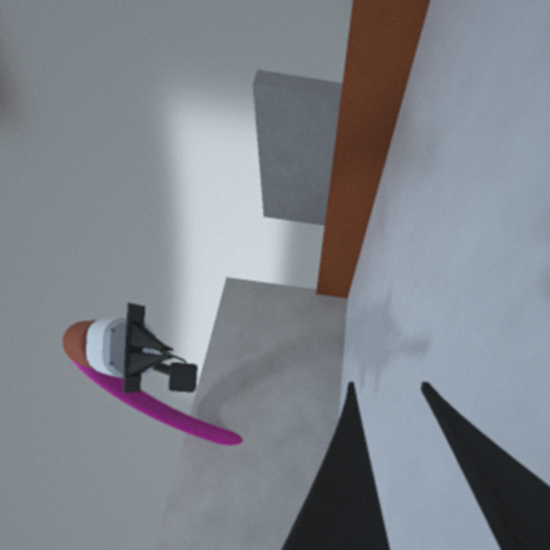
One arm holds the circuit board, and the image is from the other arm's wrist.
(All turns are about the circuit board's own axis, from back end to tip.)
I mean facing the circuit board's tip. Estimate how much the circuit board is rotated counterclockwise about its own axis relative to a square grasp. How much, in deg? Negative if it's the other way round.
-19
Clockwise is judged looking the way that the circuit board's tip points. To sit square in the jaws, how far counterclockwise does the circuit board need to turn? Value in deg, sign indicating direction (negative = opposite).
-19
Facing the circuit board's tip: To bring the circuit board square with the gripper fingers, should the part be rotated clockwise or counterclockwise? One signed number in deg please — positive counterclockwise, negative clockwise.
19
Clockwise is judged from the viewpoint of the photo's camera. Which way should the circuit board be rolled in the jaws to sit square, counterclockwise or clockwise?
Counterclockwise
